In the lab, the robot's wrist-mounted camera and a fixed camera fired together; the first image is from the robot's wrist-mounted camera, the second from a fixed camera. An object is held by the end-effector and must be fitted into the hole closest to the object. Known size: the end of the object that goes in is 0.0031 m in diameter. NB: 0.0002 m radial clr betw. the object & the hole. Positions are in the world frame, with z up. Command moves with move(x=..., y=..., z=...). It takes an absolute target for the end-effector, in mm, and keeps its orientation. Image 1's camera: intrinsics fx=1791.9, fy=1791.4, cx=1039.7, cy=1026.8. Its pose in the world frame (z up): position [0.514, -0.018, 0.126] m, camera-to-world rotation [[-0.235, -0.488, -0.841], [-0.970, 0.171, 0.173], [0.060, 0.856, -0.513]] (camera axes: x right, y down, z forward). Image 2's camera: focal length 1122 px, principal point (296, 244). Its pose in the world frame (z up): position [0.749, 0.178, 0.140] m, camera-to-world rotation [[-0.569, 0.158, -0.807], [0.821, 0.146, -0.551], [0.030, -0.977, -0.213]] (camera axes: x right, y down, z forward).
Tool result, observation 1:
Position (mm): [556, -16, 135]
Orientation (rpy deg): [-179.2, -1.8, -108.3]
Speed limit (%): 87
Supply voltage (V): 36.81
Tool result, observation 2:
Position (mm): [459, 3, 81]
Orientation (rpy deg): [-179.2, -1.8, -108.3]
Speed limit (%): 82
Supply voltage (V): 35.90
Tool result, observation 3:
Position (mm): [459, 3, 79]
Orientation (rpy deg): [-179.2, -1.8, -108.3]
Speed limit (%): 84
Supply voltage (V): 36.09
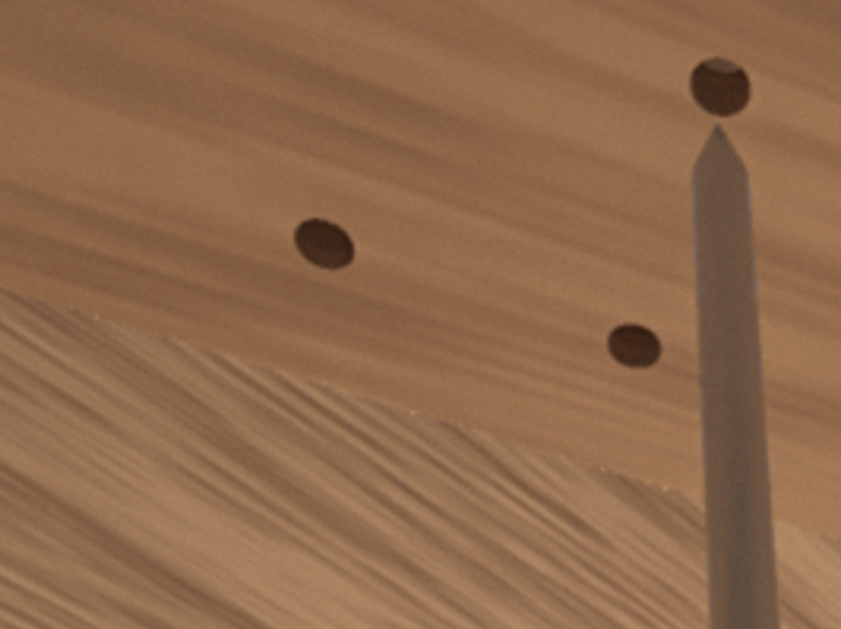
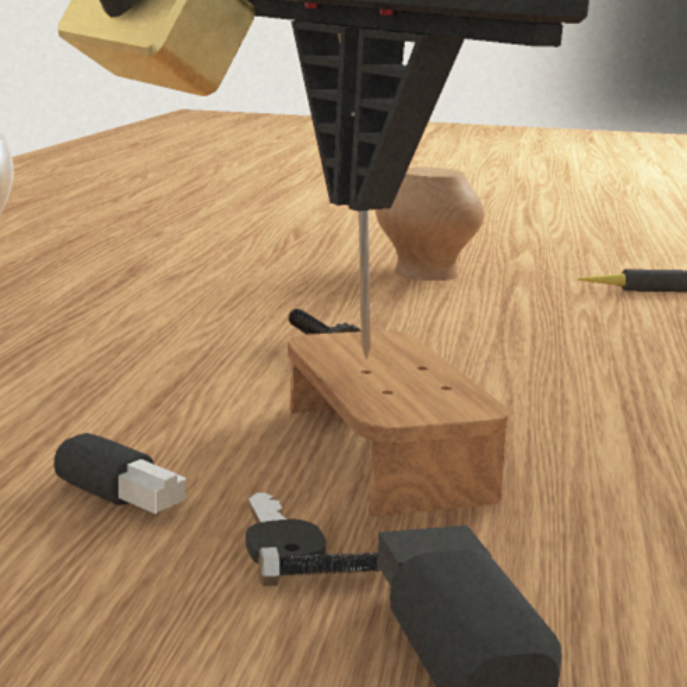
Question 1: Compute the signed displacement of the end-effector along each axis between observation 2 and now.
[0, 0, -2]
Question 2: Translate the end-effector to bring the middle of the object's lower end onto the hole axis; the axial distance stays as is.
move(x=459, y=3, z=79)
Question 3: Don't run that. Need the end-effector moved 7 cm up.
move(x=459, y=3, z=149)
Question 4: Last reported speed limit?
84%
